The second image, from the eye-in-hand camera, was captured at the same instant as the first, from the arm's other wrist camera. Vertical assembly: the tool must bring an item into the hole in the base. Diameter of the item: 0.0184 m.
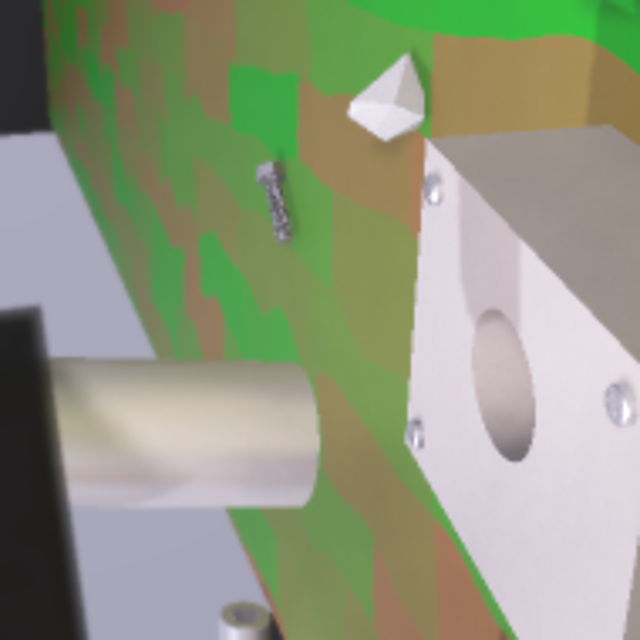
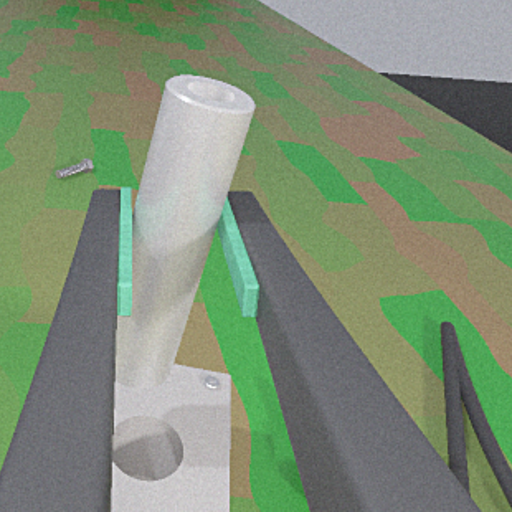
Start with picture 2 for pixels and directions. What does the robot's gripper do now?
Swing the item's back end 7 deg left and 2 deg to the far side, pivoting on its tip. Move the item 5.3 mm right and 0.8 mm to the near side. Then push it straight in.
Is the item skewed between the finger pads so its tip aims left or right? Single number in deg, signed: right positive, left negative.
-11
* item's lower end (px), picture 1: (294, 433)
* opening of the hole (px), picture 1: (501, 384)
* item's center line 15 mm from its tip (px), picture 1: (180, 432)
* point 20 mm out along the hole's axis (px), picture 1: (346, 396)
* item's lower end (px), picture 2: (135, 357)
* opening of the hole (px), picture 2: (145, 446)
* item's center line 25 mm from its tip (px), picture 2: (158, 275)
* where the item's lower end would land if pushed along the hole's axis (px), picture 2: (125, 440)
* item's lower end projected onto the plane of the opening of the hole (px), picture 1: (496, 417)
